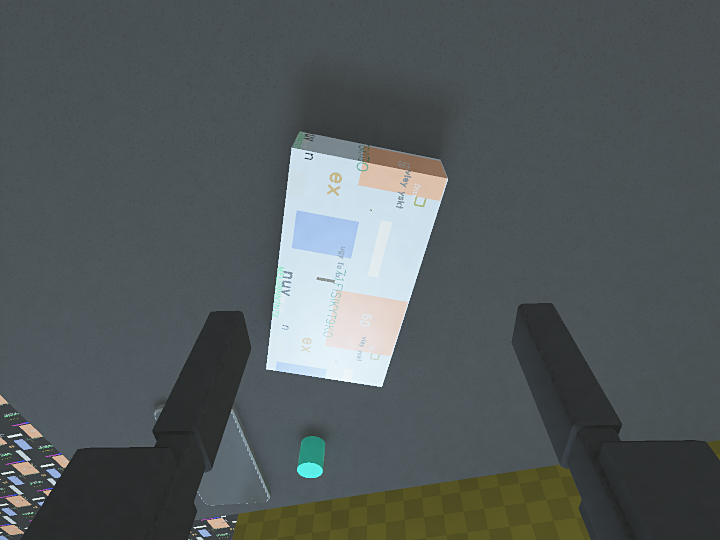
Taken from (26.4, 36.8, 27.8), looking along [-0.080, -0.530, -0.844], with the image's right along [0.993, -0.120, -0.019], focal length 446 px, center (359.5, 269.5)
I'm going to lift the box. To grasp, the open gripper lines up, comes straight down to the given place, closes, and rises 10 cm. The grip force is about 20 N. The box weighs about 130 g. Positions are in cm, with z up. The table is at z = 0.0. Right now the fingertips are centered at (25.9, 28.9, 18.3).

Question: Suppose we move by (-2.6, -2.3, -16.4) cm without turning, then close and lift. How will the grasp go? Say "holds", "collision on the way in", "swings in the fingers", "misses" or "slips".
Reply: collision on the way in
